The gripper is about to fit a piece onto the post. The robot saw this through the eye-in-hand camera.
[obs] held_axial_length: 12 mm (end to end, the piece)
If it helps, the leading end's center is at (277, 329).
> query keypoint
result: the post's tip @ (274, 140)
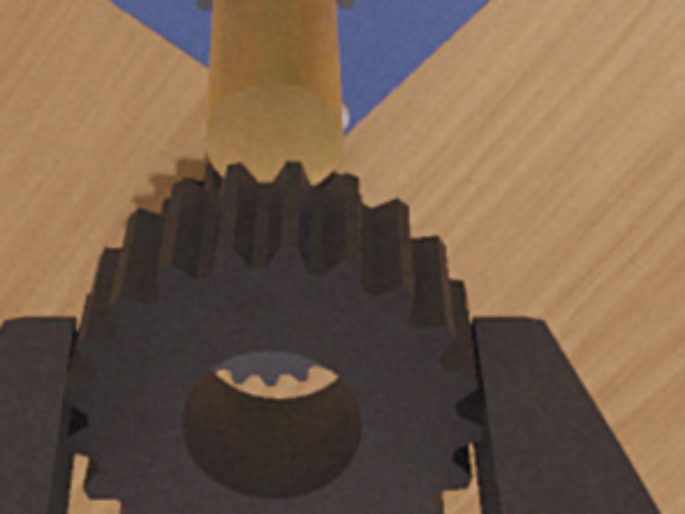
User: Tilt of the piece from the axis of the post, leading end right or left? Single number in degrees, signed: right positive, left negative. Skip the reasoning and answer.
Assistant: 2
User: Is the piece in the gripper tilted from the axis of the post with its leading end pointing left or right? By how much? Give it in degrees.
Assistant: right, 2°
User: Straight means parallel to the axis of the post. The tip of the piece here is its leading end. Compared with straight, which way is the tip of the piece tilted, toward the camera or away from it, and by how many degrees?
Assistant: Away from the camera, 8°
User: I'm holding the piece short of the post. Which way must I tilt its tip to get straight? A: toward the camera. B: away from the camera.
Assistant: A
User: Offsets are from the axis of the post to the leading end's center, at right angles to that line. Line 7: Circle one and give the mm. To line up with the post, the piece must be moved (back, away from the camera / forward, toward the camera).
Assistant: Forward, toward the camera, 1.3 mm
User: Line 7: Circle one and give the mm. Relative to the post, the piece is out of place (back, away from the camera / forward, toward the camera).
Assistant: Back, away from the camera, 1.3 mm
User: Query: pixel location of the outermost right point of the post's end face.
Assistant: (343, 140)
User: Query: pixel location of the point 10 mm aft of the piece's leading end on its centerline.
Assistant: (272, 406)
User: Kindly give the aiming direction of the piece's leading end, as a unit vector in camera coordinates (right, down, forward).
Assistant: [0.04, -0.35, 0.94]
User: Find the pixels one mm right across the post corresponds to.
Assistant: 10.3
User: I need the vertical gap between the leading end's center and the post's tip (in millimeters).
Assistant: 24.3 mm
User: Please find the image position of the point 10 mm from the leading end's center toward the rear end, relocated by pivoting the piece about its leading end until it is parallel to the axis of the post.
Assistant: (277, 419)
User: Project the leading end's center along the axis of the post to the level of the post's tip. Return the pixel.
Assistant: (277, 150)
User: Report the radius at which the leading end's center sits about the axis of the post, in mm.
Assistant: 1.3 mm
